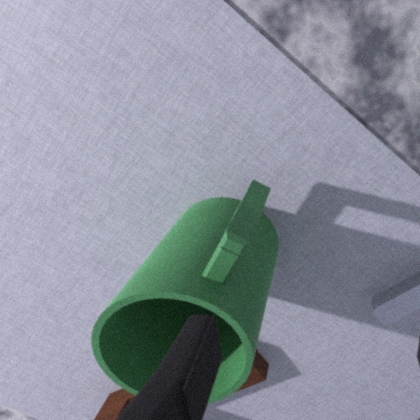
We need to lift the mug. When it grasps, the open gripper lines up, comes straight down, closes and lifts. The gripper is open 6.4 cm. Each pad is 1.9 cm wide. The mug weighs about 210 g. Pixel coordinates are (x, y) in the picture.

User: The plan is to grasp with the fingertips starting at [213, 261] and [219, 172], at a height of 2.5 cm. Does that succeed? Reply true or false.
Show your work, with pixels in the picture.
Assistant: Way in: clear.
The fingers overlap it by 6.8 cm from their tips.
Width at the pads: 0.5 cm
Once gripped, the pads press on it head-on.
Weight: about 210 g
Center of mass: [213, 272], 2.9 cm horizontally from the middle of where it's gripped
The pads can hold that.
Answer: true
